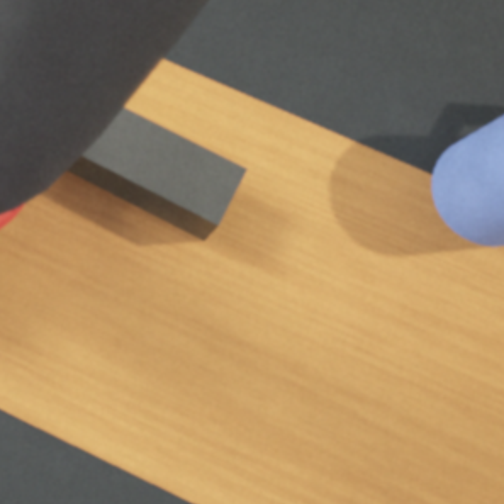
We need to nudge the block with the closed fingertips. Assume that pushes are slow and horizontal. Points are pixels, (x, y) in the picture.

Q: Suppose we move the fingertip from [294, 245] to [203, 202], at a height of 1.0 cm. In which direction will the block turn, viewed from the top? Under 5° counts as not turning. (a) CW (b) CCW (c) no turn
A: c
